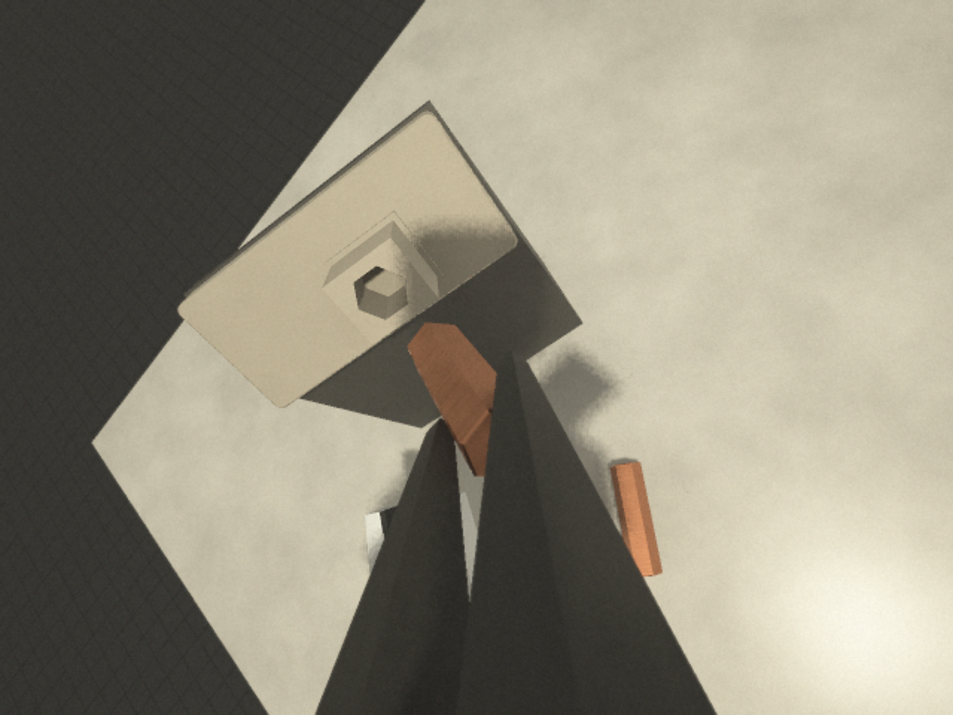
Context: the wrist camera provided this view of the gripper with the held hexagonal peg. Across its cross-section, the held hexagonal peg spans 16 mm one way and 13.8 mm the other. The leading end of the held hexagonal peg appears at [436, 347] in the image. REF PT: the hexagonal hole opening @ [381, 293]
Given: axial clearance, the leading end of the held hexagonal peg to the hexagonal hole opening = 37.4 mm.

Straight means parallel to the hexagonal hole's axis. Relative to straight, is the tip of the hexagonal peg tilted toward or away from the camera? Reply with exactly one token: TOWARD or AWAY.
AWAY
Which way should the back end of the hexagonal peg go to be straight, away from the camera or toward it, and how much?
Away from the camera, 7 degrees.
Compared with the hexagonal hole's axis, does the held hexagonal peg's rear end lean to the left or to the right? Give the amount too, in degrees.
Right, 11°
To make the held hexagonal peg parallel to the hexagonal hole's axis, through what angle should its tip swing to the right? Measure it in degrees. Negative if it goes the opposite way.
11
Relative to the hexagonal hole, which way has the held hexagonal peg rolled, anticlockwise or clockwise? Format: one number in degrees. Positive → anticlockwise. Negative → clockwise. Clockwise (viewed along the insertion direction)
14
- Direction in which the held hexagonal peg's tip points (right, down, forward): [-0.28, -0.34, 0.90]
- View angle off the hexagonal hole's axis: 21°
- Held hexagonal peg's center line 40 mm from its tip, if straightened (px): [441, 432]
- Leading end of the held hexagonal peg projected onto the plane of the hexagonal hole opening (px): [432, 297]
